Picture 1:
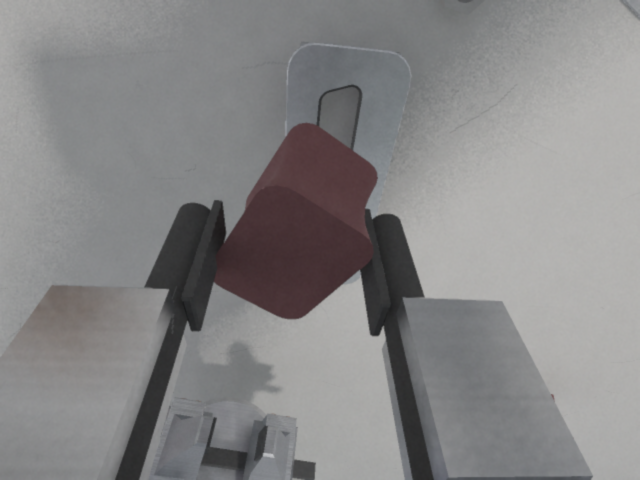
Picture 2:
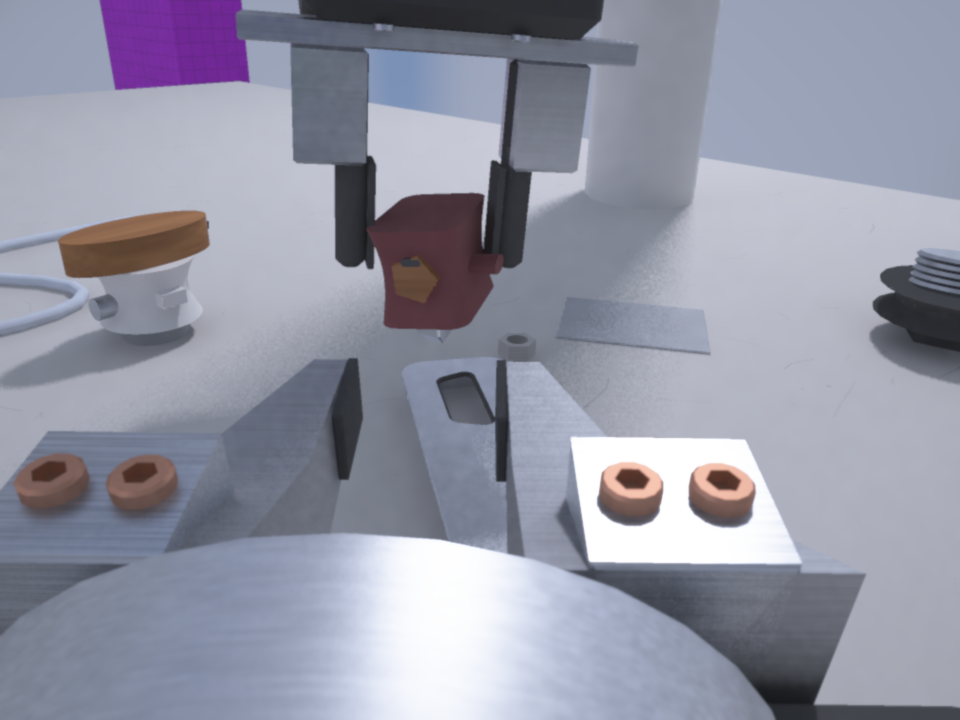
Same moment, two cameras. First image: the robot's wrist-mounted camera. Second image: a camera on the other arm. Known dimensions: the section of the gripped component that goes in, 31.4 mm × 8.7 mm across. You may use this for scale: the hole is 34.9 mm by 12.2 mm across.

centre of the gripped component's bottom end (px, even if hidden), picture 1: (313, 176)
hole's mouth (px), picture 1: (335, 137)
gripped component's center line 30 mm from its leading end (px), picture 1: (291, 240)
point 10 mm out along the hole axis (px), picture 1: (335, 150)
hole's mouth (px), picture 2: (463, 397)
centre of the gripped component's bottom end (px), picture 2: (444, 330)
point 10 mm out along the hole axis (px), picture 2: (464, 370)
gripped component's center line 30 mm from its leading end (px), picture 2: (431, 238)
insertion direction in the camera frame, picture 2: [-0.02, 0.90, 0.44]
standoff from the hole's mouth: 2.48 cm
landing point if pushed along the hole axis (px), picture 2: (444, 401)
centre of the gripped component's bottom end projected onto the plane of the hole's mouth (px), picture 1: (316, 139)
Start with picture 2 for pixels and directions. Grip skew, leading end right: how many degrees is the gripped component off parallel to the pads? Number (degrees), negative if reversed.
11
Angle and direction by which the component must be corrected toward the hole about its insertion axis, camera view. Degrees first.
28° counterclockwise
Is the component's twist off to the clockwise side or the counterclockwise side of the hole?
clockwise
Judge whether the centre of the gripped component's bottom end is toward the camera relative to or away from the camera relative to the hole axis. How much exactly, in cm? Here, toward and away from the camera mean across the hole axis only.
toward, 0.26 cm
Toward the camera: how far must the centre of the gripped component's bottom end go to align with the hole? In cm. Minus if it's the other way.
-0.26
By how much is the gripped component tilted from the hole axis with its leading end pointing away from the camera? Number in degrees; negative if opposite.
1
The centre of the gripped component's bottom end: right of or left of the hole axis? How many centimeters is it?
left, 0.63 cm
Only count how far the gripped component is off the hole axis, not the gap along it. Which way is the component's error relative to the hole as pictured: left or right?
Left
